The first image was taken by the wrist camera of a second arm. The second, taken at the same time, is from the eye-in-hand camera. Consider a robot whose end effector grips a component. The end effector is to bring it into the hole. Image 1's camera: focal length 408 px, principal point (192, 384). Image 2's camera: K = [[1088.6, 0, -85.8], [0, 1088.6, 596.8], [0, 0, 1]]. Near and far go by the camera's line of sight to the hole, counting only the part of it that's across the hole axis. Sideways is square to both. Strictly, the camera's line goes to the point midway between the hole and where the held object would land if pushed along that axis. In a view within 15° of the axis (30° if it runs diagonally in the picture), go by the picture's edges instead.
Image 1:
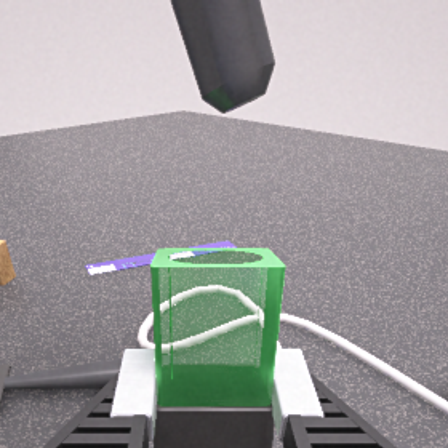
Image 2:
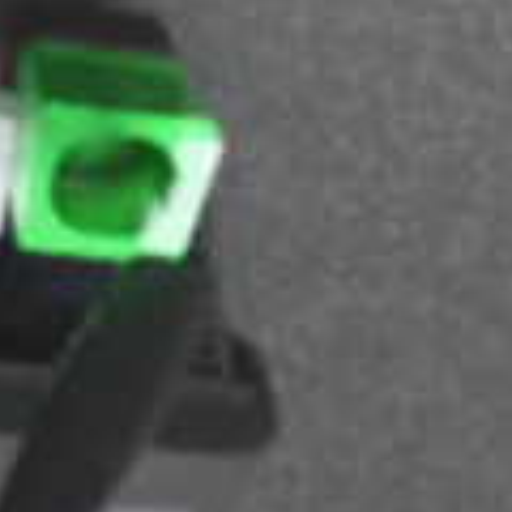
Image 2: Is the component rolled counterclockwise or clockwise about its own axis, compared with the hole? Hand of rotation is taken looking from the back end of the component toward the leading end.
counterclockwise
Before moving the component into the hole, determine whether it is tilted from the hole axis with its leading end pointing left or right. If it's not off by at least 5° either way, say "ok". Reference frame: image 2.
right
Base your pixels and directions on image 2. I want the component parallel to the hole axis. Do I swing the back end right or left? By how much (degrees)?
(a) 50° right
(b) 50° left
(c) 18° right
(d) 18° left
c
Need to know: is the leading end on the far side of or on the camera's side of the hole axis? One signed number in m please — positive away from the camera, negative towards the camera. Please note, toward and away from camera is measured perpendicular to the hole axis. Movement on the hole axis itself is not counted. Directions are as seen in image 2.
0.004
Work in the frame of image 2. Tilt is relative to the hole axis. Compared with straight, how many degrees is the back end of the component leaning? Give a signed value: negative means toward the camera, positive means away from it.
-12°
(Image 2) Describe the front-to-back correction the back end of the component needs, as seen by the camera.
Leaning away from the camera
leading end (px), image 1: (244, 103)
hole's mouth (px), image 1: (215, 256)
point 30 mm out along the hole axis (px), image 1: (219, 114)
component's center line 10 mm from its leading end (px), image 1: (228, 48)
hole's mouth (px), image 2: (114, 187)
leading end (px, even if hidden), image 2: (169, 279)
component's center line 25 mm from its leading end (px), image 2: (133, 345)
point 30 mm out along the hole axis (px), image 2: (139, 260)
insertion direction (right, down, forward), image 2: [0.00, -0.67, 0.74]
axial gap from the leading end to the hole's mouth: 0.032 m
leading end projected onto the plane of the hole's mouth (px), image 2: (139, 200)
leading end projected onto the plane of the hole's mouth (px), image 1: (236, 258)
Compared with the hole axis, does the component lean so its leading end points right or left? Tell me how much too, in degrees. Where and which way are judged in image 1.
22° right
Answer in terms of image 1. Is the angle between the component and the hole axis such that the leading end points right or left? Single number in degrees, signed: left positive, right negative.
-22
